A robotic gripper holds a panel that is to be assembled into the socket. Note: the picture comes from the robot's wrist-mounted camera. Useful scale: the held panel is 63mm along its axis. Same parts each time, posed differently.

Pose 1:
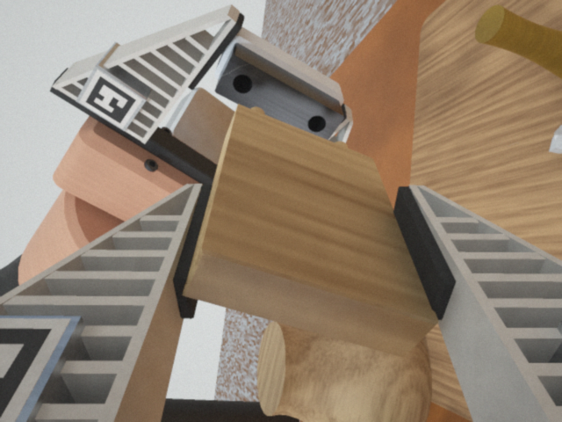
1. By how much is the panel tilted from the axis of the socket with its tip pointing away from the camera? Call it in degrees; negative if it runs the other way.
+4
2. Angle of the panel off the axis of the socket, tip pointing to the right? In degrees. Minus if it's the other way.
0
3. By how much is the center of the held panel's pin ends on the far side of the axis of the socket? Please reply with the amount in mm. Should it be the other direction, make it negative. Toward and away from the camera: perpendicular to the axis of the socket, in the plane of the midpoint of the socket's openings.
+3.0
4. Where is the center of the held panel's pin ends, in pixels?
[298, 131]
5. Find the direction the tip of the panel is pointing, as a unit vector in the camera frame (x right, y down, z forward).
[0.00, -0.57, 0.82]

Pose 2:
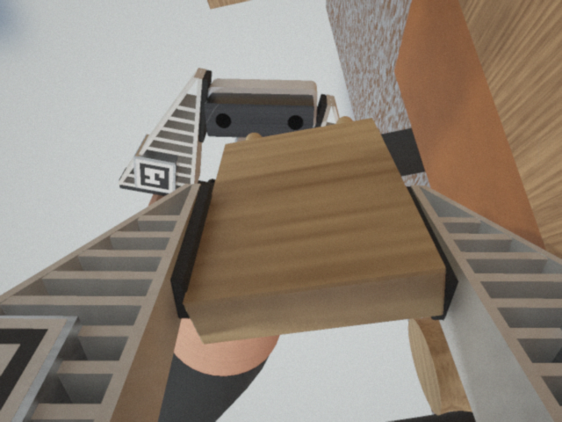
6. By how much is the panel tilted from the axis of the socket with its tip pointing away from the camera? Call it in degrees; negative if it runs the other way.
+1
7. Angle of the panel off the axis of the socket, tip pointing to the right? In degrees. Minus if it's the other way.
-2
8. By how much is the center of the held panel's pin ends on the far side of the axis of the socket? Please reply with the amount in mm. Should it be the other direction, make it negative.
-10.8
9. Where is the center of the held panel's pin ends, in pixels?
[298, 131]
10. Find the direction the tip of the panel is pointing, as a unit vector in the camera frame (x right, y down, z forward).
[0.00, -0.57, 0.82]

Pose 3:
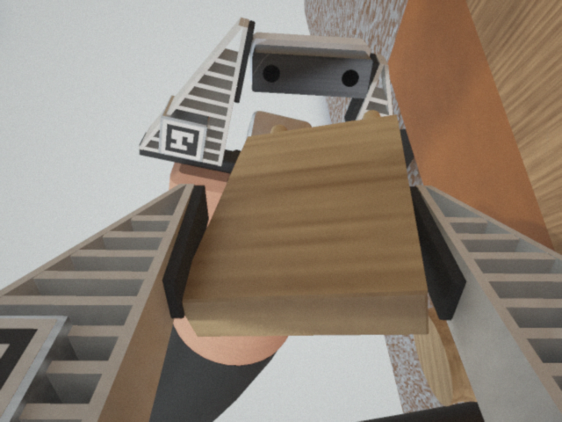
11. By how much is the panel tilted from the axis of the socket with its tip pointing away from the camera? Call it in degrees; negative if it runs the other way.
-2
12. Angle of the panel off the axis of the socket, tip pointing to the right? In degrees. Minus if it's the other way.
+9
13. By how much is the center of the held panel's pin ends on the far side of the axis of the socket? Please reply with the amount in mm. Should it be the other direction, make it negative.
+5.8
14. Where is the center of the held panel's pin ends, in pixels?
[324, 124]
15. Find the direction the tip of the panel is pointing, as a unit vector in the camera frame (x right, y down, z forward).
[0.15, -0.62, 0.77]

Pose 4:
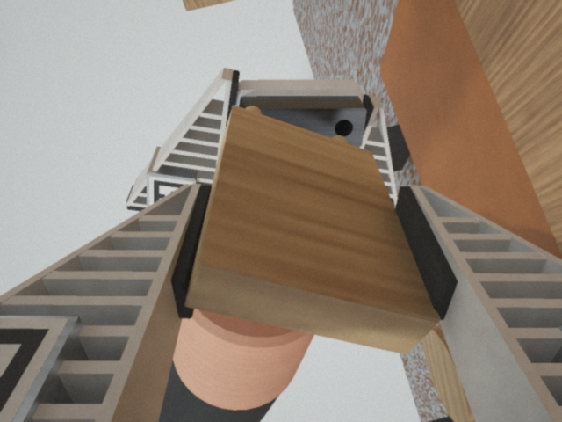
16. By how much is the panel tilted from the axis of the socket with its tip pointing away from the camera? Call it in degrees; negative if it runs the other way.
-2
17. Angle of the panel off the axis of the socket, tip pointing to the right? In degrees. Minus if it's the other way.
+1
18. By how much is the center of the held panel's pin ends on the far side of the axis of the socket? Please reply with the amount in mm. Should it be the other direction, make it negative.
-4.3
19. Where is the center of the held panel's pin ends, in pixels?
[296, 128]
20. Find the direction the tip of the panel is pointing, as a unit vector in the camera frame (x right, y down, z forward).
[-0.02, -0.60, 0.80]

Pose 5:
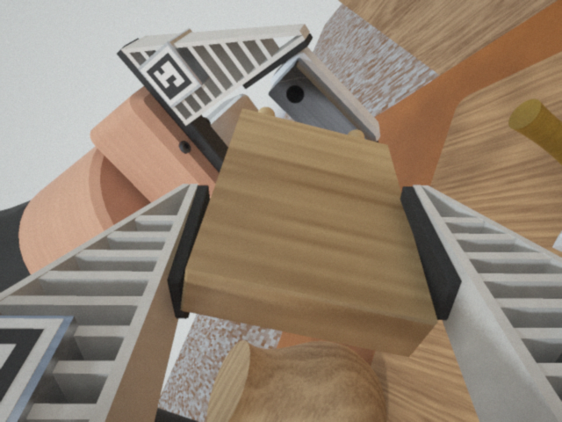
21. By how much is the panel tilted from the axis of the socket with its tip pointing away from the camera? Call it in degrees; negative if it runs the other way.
-4
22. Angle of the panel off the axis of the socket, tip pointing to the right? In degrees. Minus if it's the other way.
-5
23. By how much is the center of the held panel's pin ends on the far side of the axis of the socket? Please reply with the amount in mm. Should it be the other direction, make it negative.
-4.9
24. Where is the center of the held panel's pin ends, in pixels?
[311, 125]
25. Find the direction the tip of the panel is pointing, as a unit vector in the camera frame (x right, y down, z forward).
[0.07, -0.62, 0.79]

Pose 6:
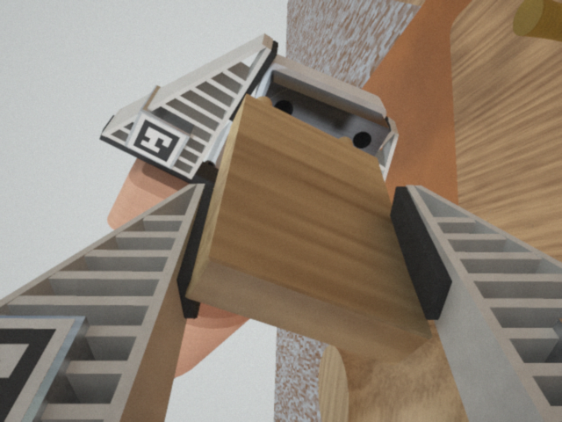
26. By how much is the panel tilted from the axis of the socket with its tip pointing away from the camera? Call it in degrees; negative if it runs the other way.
-2
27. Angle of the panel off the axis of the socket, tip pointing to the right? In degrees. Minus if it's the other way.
+1
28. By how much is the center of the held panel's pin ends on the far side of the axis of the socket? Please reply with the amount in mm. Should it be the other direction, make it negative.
-4.0
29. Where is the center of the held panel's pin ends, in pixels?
[304, 124]
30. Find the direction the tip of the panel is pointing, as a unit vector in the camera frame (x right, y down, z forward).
[0.03, -0.62, 0.78]

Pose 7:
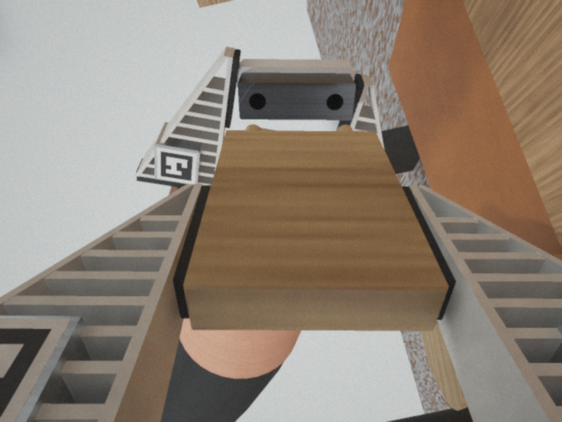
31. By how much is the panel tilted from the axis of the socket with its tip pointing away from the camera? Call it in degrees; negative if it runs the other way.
0
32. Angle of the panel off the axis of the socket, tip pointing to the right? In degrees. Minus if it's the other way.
0
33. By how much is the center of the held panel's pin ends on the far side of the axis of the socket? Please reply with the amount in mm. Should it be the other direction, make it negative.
0.0
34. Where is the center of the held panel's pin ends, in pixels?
[298, 131]
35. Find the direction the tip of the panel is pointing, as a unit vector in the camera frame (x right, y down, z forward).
[0.00, -0.57, 0.82]

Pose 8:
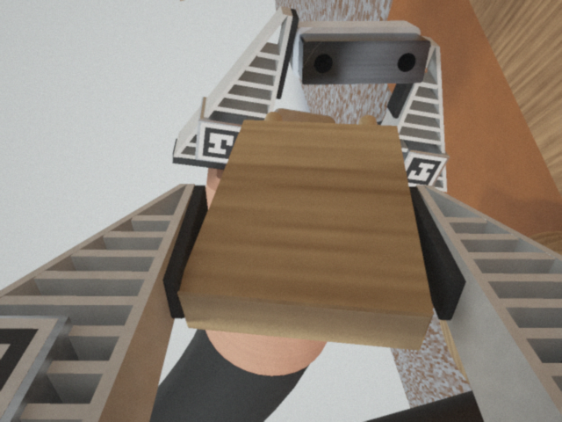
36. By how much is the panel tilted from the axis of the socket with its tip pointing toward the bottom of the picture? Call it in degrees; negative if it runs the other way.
-6
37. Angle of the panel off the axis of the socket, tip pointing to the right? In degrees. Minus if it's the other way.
+11
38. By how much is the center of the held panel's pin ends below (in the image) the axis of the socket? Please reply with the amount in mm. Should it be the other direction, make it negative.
+9.9
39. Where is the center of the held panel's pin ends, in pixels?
[320, 120]
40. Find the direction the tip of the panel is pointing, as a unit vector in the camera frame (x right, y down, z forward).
[0.12, -0.65, 0.75]
